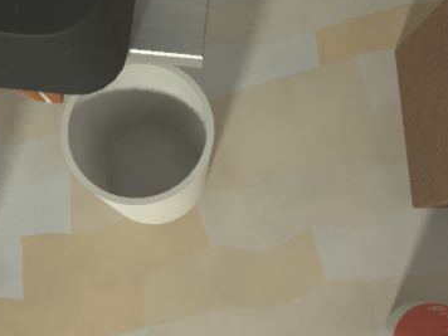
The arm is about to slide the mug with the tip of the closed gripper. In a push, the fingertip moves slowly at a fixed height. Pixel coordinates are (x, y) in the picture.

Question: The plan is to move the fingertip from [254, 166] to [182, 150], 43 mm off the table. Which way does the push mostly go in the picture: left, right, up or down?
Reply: left

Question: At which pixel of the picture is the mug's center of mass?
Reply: [150, 147]

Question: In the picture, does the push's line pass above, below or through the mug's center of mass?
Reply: Through it

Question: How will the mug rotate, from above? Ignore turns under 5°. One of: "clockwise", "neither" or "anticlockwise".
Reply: neither
